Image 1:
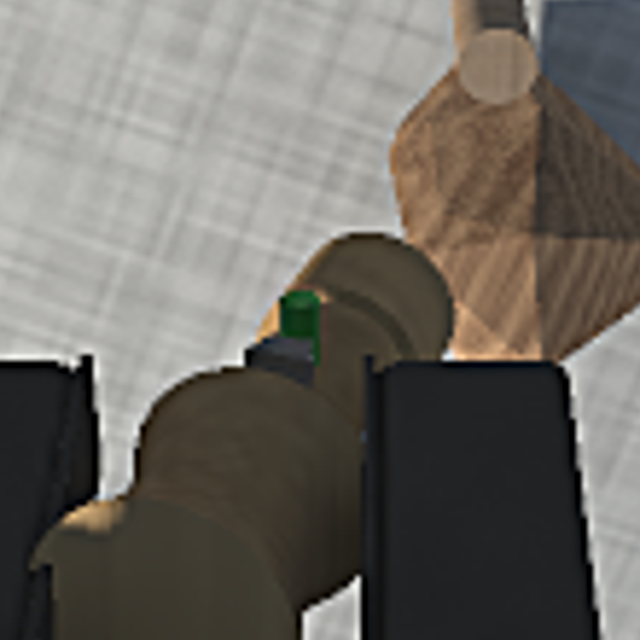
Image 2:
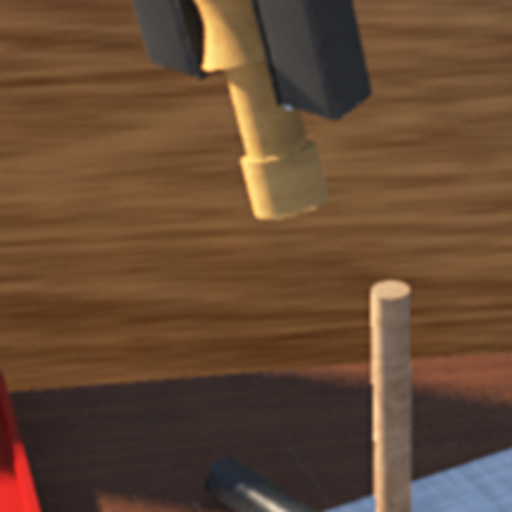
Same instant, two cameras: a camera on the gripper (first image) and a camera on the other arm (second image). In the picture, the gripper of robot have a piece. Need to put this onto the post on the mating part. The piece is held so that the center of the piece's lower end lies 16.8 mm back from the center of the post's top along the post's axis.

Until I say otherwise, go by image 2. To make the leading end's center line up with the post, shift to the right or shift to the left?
right
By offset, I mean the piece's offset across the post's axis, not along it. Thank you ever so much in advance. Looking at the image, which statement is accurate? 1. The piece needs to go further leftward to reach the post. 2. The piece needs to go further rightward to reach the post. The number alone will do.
2
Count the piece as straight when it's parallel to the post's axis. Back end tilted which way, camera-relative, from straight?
Away from the camera.
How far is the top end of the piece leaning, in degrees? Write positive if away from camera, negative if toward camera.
+12°
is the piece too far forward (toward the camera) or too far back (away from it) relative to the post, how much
too far forward, 2.5 mm
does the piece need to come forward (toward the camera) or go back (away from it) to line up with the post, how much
back, 2.5 mm
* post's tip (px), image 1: [497, 66]
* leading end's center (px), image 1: [377, 306]
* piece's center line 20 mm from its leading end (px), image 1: [285, 446]
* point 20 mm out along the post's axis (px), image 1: [515, 166]
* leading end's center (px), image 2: [292, 207]
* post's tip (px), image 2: [390, 289]
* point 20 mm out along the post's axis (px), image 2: [388, 181]
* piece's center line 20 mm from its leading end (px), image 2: [262, 88]
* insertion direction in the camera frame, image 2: [-0.04, 0.91, 0.42]
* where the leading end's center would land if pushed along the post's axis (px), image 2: [296, 299]
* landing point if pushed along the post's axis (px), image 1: [377, 209]
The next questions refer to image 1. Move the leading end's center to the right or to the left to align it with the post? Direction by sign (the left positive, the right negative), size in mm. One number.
-10.6
